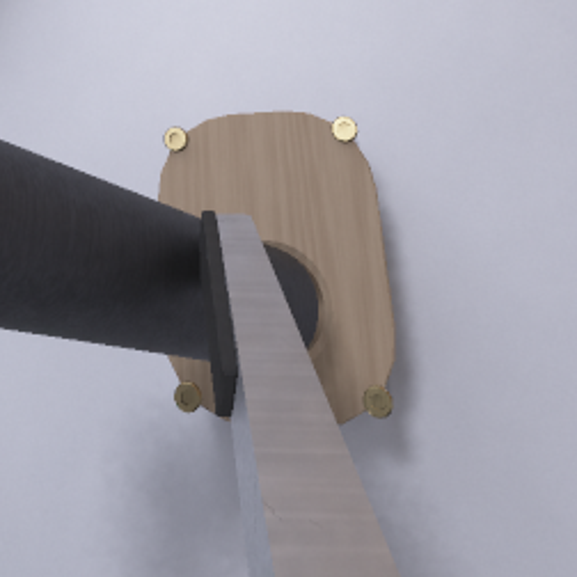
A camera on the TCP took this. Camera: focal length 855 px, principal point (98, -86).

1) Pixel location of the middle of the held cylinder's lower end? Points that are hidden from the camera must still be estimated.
(268, 307)

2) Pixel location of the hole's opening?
(269, 305)

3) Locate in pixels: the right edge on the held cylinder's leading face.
(313, 306)

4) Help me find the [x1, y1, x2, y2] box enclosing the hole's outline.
[217, 249, 324, 364]

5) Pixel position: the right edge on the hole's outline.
(323, 306)

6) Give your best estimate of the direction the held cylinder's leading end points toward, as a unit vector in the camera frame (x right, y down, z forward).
[0.57, 0.44, 0.69]

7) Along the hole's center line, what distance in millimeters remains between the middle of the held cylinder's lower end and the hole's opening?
Unclear when looking along the axis: roughly 3 to 26 mm. A side view would settle it.

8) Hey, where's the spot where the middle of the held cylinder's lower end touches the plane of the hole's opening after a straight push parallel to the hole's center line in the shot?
(276, 305)

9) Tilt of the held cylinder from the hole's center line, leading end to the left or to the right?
Right

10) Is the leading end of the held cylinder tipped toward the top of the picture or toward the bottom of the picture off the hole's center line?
Down

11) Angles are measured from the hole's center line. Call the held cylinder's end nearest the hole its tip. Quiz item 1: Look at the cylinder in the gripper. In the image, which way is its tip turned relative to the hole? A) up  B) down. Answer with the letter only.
B
